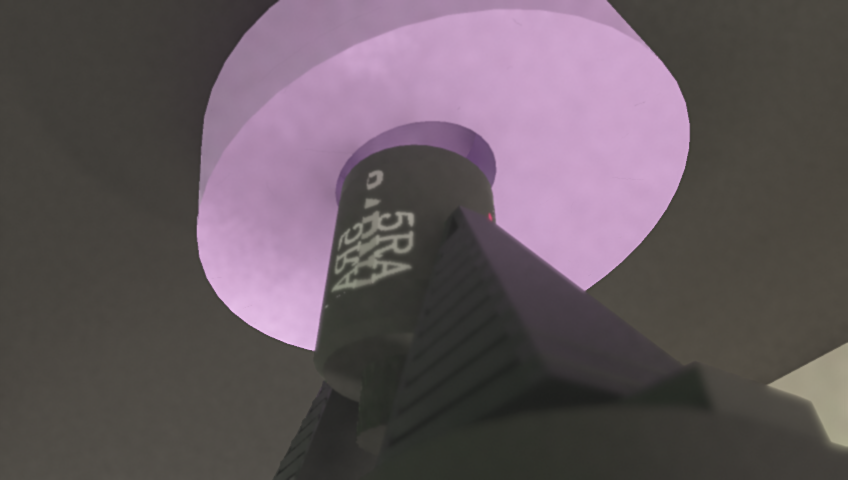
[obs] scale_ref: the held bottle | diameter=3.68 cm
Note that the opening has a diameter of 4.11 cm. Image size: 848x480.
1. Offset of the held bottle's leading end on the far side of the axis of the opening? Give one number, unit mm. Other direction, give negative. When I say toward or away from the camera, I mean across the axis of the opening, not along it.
-0.8
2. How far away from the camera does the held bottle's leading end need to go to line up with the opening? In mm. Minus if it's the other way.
0.8
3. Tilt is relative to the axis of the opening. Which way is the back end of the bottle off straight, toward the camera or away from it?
Toward the camera, by 4°.
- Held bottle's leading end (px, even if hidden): [417, 197]
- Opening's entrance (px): [418, 187]
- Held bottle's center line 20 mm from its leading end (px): [415, 262]
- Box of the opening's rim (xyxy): [335, 120, 496, 239]
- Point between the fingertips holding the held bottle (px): [412, 276]
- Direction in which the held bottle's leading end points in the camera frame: [0.00, -0.77, 0.64]
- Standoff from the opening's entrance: 4.1 mm
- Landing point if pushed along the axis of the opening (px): [414, 186]
